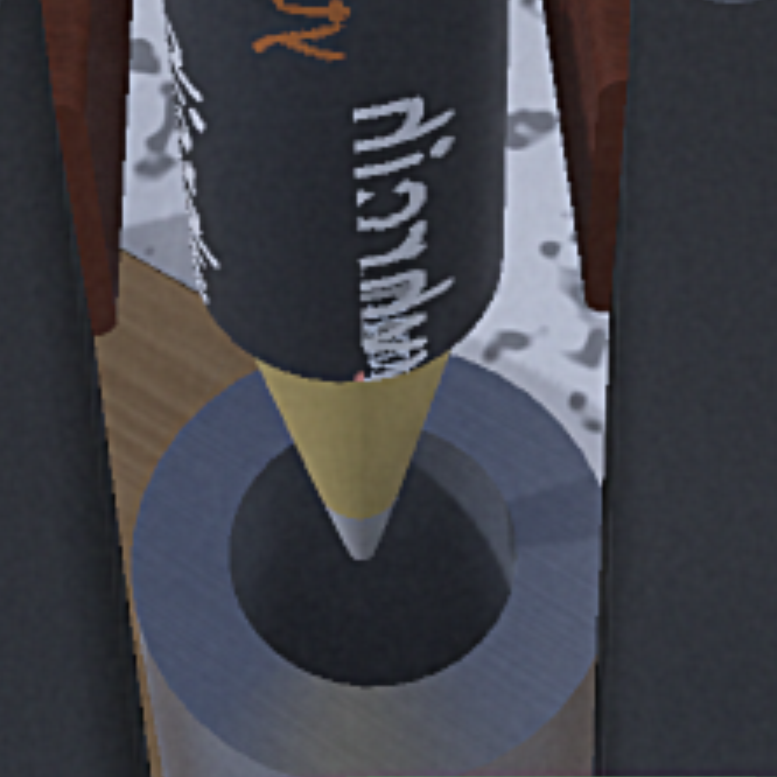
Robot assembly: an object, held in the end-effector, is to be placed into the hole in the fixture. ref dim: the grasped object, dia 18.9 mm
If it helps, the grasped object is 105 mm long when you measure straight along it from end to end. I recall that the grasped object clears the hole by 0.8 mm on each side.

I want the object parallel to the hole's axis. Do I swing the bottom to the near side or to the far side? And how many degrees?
0°
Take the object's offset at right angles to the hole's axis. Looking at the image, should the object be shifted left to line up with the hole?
No
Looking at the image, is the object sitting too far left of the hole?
Yes
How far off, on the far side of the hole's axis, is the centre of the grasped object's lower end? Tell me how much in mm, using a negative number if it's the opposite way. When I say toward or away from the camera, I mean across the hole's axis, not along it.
-0.6
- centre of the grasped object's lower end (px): [362, 548]
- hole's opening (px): [372, 548]
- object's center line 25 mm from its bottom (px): [352, 341]
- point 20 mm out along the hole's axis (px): [365, 386]
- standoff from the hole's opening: 1.0 mm
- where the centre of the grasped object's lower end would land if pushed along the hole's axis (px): [362, 555]
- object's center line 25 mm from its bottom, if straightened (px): [352, 339]
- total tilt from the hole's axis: 0°
